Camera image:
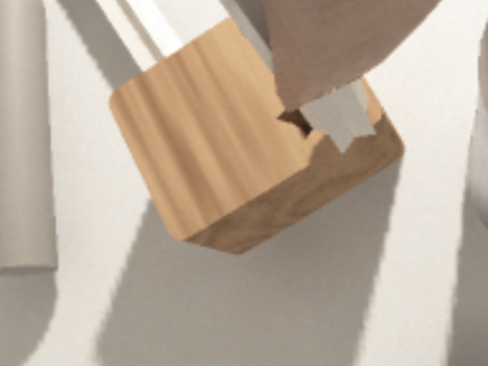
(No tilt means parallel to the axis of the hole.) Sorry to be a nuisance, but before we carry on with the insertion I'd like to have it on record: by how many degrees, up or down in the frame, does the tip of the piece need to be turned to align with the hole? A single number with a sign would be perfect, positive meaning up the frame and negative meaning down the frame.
+6°

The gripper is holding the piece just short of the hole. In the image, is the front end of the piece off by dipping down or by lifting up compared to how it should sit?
down

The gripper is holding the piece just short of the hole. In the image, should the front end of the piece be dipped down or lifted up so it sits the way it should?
up

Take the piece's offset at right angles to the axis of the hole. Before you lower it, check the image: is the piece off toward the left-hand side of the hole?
No

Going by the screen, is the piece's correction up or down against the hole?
The correction is up on the screen.
